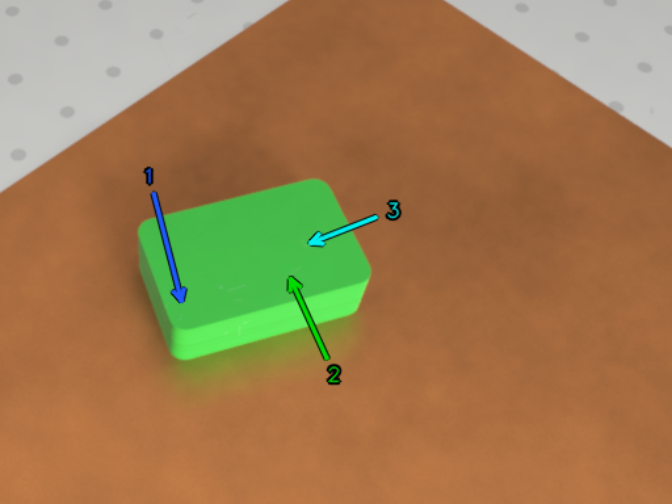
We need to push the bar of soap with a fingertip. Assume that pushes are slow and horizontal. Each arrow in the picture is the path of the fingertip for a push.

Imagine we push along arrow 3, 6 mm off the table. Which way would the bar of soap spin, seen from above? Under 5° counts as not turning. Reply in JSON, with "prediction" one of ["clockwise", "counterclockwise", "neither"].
{"prediction": "neither"}
